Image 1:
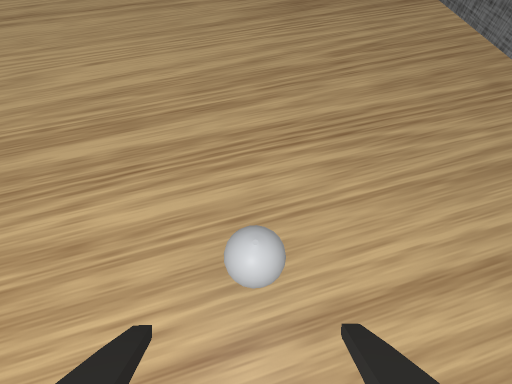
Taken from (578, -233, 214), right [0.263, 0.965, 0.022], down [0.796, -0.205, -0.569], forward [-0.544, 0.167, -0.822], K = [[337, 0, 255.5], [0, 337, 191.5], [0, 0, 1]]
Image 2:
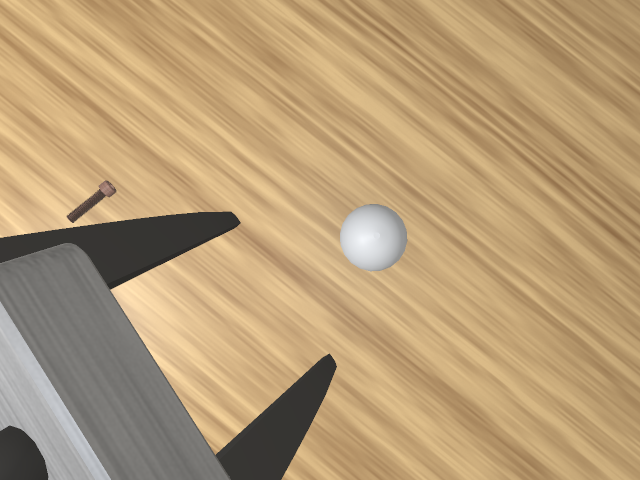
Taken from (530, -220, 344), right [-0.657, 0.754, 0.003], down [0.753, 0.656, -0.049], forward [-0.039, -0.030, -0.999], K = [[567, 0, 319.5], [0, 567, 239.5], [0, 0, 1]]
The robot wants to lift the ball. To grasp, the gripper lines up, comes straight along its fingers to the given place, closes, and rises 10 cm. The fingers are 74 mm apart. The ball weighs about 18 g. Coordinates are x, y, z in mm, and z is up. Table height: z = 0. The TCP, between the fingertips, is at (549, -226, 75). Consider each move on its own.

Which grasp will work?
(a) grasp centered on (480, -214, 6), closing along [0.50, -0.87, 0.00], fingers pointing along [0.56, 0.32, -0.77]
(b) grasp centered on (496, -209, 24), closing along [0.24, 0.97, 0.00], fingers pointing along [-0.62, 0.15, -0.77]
(b)
